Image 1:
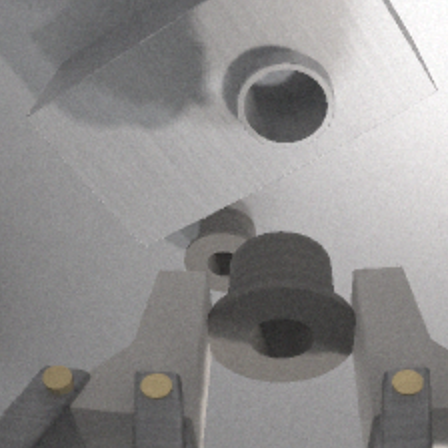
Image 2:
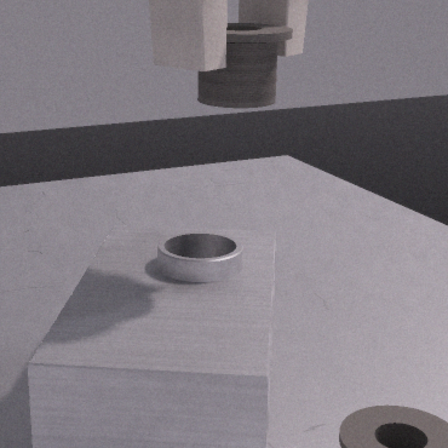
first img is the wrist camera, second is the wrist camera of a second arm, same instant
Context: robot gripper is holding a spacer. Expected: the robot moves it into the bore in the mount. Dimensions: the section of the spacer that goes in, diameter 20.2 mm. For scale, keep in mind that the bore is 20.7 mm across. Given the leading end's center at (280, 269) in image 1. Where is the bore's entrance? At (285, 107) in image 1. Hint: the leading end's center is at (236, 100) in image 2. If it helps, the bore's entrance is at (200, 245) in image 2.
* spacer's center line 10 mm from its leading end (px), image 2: (237, 61)
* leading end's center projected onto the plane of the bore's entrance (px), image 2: (233, 257)
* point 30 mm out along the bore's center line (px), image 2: (200, 142)
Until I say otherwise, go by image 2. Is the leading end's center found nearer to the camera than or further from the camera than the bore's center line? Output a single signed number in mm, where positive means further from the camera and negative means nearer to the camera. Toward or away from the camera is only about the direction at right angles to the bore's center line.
-9
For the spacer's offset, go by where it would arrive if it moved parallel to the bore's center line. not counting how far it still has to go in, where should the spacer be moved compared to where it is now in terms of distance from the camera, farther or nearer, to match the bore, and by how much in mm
farther, 9 mm
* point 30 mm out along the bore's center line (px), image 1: (288, 178)
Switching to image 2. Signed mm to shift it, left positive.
9 mm
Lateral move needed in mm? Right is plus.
-9 mm
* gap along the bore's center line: 43 mm
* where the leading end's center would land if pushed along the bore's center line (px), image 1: (279, 151)
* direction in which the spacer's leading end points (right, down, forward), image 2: [-0.01, 0.95, 0.31]
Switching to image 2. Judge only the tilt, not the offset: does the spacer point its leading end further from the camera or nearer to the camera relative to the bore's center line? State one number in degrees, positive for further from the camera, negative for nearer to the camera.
0
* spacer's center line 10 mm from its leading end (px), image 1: (281, 305)
